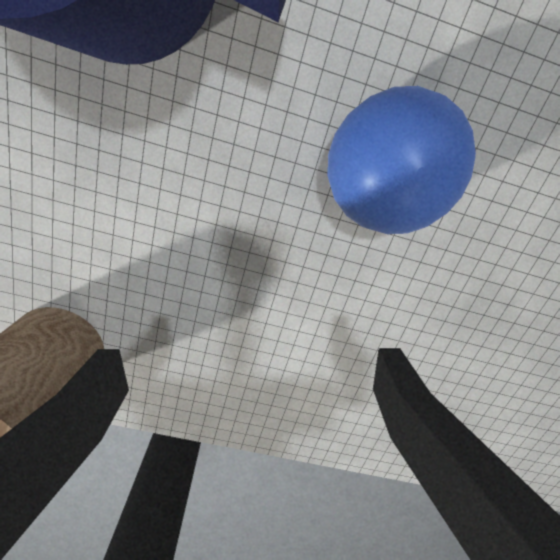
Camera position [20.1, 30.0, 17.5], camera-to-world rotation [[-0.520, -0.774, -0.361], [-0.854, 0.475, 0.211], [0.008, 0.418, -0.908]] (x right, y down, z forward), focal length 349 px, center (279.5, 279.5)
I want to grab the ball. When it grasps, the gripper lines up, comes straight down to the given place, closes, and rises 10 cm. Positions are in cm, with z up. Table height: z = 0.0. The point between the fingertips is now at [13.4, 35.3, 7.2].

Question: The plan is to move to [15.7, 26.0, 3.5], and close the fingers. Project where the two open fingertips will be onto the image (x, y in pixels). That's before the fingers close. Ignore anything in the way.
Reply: [304, 166] and [543, 166]

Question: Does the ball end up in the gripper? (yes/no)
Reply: yes
